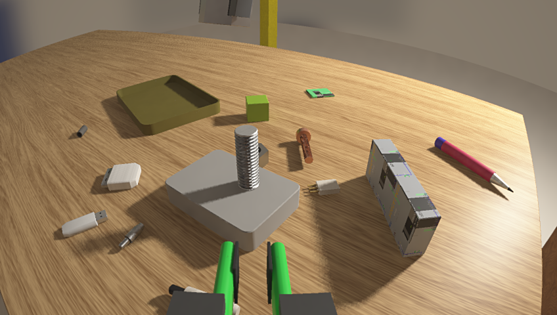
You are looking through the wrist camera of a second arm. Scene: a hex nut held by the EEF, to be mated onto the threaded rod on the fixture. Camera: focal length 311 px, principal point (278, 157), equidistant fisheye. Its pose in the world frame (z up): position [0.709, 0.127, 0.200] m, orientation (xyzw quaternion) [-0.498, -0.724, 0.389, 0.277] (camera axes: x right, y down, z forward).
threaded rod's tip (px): (246, 130)
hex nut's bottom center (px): (223, 24)
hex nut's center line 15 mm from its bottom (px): (226, 3)
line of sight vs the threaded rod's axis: 62°
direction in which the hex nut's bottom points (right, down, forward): [-0.15, 0.91, 0.40]
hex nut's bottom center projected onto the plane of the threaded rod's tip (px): (229, 135)
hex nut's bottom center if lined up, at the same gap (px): (242, 22)
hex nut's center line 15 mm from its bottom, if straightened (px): (222, 3)

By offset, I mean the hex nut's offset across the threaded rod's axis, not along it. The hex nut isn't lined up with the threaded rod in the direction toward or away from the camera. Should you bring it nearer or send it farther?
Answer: Farther

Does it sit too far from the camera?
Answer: No.

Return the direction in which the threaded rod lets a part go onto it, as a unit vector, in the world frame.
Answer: [0.00, 0.00, -1.00]

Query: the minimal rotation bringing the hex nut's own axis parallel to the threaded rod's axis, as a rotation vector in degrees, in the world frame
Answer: [4, 11, 0]

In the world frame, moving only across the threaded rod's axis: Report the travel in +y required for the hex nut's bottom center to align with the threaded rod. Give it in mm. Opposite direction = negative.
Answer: 7.9

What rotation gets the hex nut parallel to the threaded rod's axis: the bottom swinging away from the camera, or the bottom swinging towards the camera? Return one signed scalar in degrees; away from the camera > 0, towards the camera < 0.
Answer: 8

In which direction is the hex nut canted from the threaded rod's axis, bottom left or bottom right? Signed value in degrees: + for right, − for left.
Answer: -9

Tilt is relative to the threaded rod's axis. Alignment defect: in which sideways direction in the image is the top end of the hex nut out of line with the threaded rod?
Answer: Right

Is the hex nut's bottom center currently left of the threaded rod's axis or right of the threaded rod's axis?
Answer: left

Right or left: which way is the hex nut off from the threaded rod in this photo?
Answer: It's off to the left.
